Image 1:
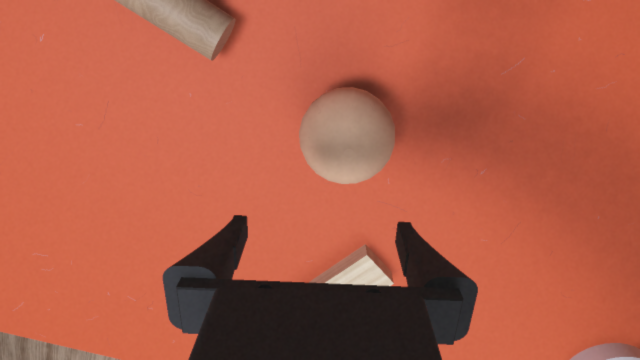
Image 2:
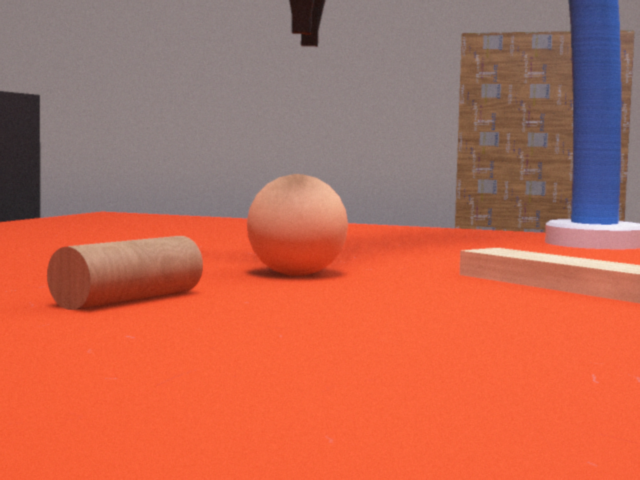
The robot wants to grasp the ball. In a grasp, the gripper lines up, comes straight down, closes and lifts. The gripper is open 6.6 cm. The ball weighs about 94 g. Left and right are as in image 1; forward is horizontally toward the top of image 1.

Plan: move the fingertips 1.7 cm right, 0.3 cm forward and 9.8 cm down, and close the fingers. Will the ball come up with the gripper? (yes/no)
no
